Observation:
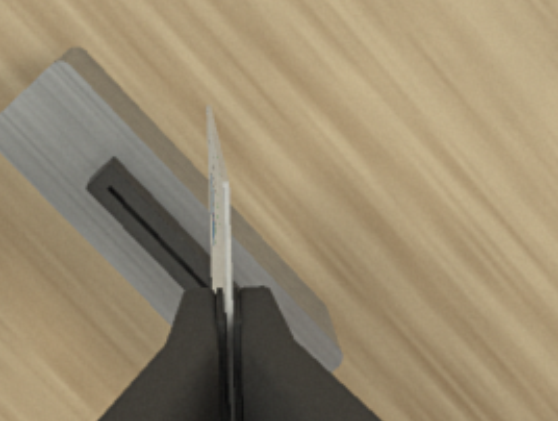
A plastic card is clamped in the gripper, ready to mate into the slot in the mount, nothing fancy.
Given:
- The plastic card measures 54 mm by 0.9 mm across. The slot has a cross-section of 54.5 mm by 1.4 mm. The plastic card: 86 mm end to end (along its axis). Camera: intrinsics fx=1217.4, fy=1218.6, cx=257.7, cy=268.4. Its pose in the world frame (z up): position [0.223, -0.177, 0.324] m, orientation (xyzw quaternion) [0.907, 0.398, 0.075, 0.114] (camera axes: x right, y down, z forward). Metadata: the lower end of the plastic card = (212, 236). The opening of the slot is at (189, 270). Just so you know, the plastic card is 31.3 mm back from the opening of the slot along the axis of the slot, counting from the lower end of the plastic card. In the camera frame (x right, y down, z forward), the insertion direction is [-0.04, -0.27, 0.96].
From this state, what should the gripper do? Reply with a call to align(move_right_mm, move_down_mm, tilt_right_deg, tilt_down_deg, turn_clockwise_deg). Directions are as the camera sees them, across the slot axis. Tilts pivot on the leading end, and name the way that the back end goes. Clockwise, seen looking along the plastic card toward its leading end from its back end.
align(-5.3, 16.1, -1, 1, -41)
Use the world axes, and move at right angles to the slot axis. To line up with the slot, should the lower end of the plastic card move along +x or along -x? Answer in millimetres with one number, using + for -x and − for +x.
-8.3
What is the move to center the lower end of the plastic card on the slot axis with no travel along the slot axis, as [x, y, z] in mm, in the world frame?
[8.3, -14.7, 0.0]
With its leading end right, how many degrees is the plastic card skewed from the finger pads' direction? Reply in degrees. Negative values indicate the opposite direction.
-1
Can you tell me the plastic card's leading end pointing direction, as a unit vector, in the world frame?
[0.00, -0.03, -1.00]
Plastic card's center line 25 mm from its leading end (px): (216, 266)
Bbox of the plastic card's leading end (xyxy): [206, 112, 218, 354]
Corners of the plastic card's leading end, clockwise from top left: (206, 112), (211, 112), (218, 354), (214, 354)
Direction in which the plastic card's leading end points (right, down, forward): [-0.07, -0.25, 0.97]
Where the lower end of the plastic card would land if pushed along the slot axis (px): (211, 203)
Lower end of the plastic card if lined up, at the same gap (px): (188, 310)
